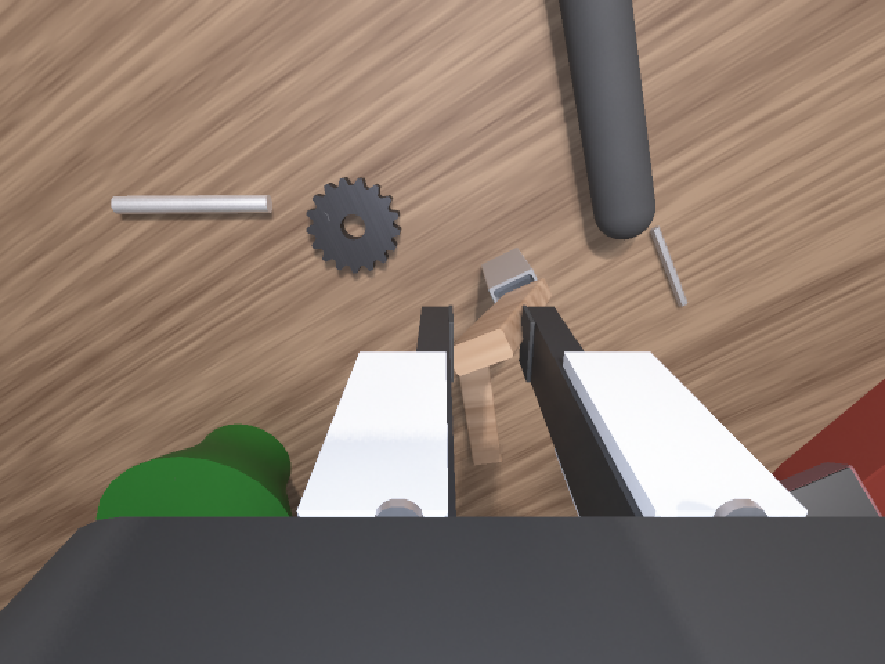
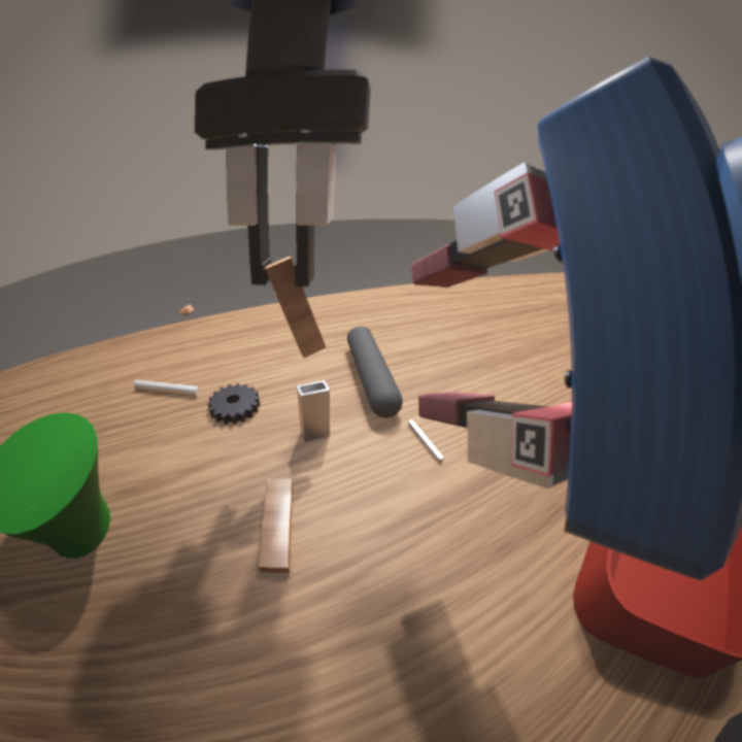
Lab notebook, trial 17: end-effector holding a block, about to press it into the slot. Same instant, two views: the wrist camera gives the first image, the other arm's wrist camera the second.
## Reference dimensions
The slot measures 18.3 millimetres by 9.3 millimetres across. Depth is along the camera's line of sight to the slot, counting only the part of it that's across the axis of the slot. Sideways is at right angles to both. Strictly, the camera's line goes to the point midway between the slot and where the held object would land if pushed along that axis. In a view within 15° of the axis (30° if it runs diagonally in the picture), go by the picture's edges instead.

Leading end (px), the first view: (527, 295)
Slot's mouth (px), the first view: (515, 291)
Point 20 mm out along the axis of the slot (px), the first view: (522, 305)
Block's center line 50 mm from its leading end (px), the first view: (493, 336)
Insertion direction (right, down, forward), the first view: [0.00, -0.37, 0.93]
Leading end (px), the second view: (313, 351)
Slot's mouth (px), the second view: (312, 387)
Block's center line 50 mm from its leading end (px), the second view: (285, 283)
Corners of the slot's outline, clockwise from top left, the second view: (298, 386), (323, 381), (327, 388), (302, 394)
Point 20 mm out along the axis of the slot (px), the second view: (311, 363)
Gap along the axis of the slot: 26.3 mm
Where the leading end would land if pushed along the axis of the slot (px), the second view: (315, 382)
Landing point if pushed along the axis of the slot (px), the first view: (517, 277)
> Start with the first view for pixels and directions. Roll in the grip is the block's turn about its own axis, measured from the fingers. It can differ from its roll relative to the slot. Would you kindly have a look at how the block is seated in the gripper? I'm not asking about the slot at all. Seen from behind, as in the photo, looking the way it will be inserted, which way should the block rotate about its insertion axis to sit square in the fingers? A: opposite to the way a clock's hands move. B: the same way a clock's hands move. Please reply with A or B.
B
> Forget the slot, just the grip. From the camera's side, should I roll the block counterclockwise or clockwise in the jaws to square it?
clockwise
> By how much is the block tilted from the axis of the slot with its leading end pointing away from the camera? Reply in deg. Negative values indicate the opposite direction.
13
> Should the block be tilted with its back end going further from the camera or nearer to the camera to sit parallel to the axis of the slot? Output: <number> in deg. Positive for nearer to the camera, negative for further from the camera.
-13
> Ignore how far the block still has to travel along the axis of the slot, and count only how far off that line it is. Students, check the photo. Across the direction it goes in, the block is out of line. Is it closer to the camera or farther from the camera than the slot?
Closer
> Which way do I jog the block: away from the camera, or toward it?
away
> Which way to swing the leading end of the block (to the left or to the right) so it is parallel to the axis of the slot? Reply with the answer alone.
Left
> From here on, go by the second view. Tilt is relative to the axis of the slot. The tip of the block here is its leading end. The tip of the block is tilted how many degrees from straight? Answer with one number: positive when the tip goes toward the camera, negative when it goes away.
+7°
